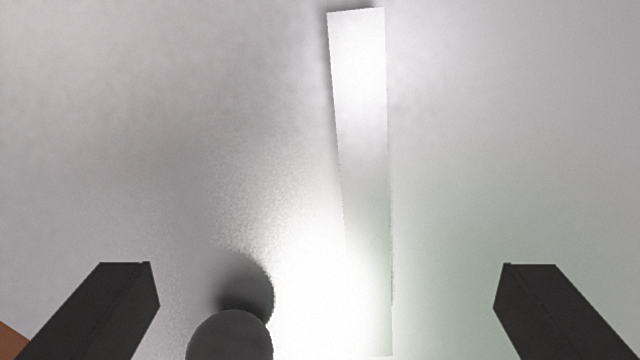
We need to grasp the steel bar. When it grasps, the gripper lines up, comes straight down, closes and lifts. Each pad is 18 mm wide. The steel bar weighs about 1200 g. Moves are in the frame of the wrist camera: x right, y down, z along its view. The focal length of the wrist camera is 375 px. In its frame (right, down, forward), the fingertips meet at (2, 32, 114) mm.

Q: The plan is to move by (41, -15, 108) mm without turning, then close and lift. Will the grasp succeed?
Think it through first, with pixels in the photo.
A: Open fingertips: (303, 208) and (479, 209)
Their height above the table: 16 mm
Way in: clear.
The fingers overlap it by 13 mm from their tips.
Width at the pads: 25 mm
Once gripped, the pads press on it head-on.
Weight: about 1200 g
Center of mass: (364, 208), 1 mm horizontally from the middle of where it's gripped
The pads can hold that.
Answer: Yes

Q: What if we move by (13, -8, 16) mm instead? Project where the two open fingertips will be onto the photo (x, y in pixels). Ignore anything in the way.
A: (213, 249) and (513, 250)

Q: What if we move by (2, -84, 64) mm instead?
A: (219, 71) and (438, 70)
